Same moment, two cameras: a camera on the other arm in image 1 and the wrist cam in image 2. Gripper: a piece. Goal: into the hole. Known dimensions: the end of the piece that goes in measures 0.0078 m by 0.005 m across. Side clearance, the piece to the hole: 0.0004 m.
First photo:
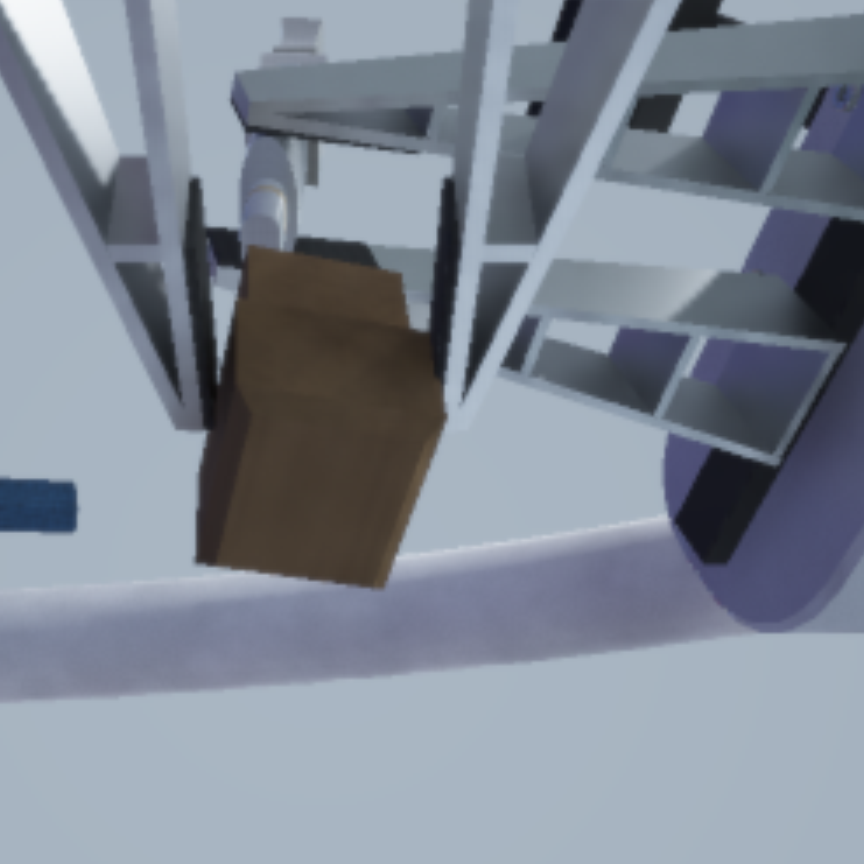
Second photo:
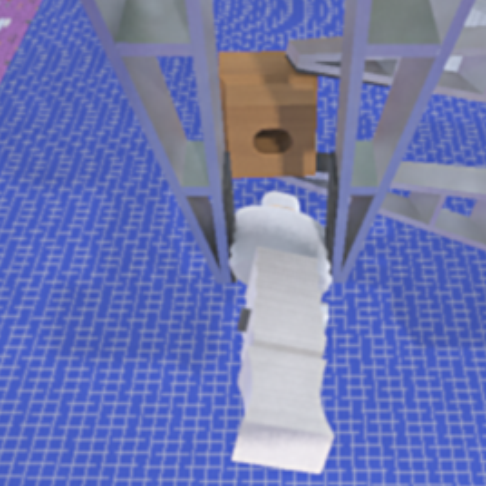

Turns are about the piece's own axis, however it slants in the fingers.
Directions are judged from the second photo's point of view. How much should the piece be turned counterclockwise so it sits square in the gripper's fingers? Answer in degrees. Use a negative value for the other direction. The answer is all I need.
13

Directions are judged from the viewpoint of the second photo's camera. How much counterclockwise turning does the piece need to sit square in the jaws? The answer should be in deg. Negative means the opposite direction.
13

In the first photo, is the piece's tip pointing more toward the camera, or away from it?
toward

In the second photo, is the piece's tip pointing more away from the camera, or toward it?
away
